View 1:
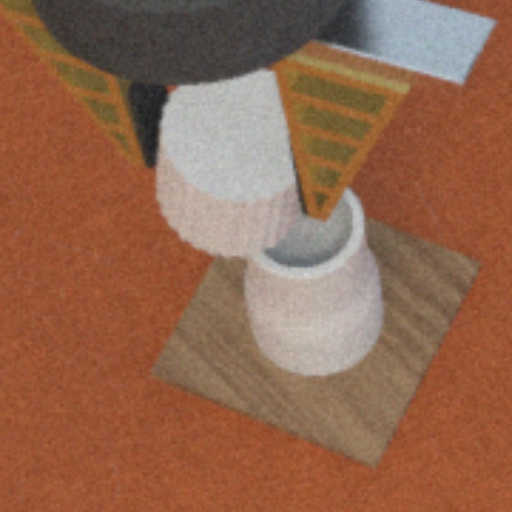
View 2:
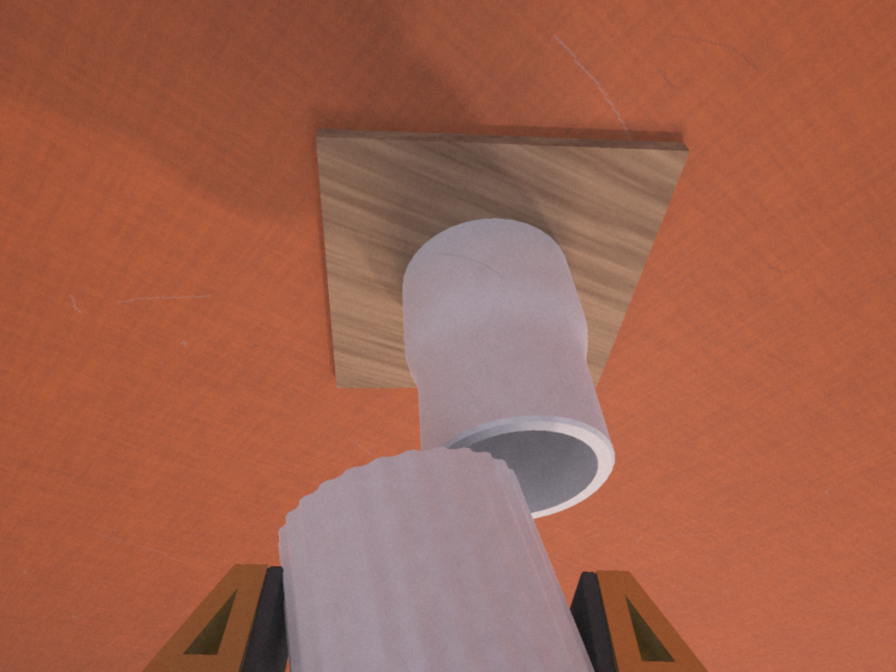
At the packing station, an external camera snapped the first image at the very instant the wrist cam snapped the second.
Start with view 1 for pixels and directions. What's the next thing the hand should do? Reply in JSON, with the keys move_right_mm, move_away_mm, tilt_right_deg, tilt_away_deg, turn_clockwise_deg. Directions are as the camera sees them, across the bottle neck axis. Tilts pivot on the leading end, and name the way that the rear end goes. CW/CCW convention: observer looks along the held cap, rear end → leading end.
{"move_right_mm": 16.0, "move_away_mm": -9.2, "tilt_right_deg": -9, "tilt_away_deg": 7, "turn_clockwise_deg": 0}
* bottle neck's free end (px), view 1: [302, 223]
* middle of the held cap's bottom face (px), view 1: [230, 189]
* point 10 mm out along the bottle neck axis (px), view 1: [299, 201]
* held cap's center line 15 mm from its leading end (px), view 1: [234, 160]
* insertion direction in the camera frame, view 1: [0.02, 0.33, 0.94]
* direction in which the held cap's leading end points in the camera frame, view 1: [-0.16, 0.24, 0.96]
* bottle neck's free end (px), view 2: [519, 476]
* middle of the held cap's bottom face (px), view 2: [403, 518]
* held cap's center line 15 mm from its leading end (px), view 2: [427, 619]
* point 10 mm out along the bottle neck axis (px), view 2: [529, 536]
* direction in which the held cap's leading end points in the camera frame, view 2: [-0.27, -0.70, 0.66]
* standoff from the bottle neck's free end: 5.7 mm
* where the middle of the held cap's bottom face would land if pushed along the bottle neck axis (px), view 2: [402, 485]
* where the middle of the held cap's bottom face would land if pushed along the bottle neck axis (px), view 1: [232, 202]

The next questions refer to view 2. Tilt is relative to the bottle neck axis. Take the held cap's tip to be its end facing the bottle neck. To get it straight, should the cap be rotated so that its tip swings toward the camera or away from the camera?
Away from the camera

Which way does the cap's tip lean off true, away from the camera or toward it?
Toward
